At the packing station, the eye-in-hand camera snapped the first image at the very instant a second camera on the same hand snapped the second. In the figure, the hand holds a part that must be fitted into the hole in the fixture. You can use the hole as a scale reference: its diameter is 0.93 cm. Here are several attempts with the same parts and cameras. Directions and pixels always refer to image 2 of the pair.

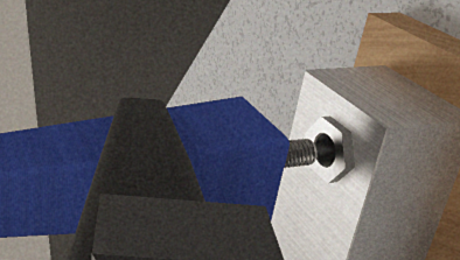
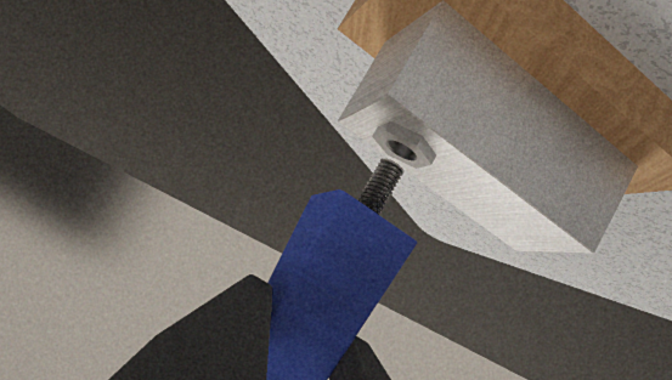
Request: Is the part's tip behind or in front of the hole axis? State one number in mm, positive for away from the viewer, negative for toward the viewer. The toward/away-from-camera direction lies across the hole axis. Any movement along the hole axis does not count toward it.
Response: 0.0

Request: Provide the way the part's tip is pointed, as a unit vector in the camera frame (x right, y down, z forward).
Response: [0.49, -0.86, 0.16]

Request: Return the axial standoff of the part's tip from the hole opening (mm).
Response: 5.2 mm

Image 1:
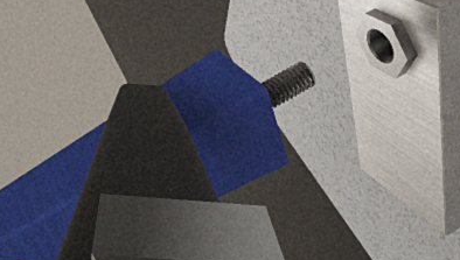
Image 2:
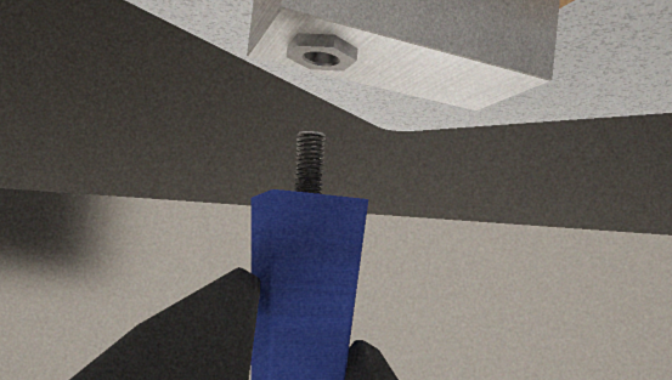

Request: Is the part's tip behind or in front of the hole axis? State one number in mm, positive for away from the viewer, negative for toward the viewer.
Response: 5.8

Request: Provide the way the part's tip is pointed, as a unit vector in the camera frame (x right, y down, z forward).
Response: [0.06, -1.00, 0.03]

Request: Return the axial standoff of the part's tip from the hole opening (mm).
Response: 19.2 mm

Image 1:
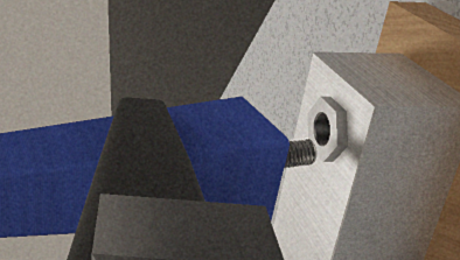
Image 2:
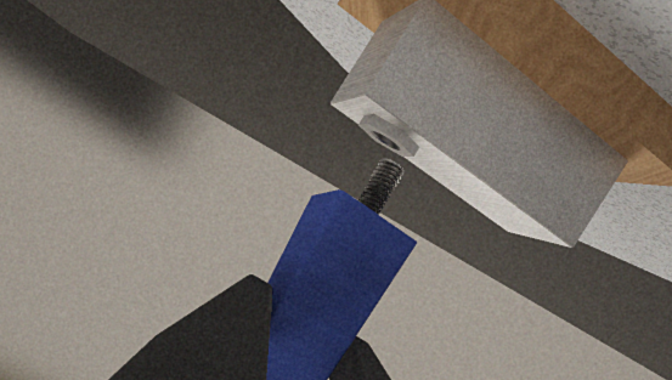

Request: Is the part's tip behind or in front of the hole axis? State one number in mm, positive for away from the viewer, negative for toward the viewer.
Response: -4.4

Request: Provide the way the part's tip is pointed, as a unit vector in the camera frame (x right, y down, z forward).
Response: [0.49, -0.86, 0.16]

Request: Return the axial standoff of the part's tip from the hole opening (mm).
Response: 5.8 mm

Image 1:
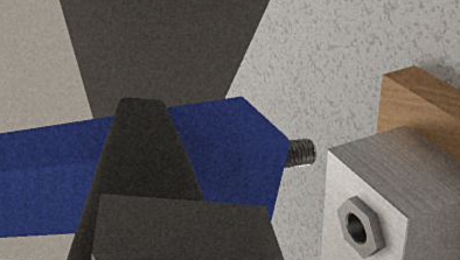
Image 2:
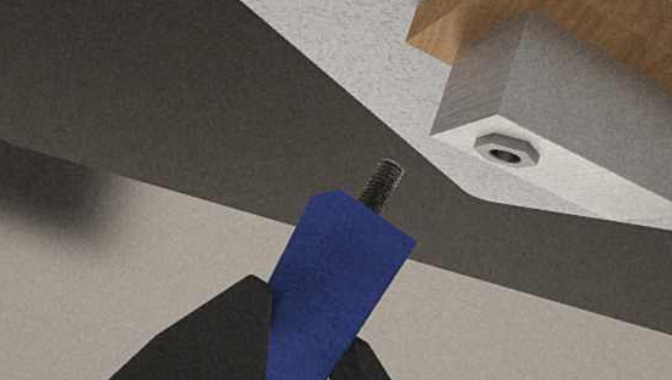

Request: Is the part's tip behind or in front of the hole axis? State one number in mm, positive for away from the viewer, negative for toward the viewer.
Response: -10.1

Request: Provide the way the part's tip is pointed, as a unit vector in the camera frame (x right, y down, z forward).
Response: [0.49, -0.86, 0.16]

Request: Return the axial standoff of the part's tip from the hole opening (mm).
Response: 15.1 mm
